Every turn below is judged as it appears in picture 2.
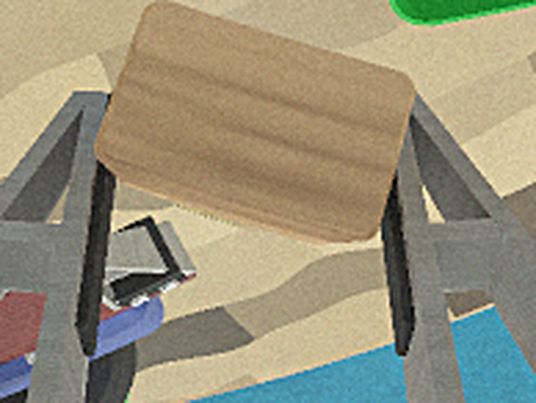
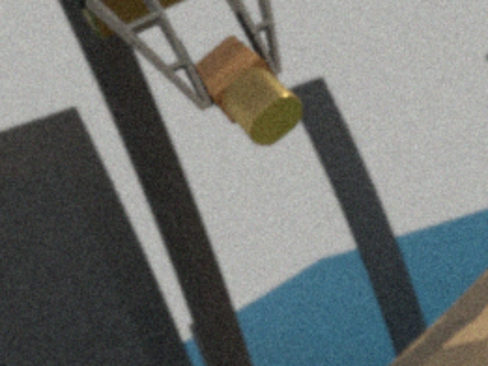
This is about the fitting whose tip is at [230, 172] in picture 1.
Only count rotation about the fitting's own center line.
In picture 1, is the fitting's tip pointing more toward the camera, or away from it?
Away

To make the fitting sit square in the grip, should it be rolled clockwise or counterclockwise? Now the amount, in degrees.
18 deg clockwise
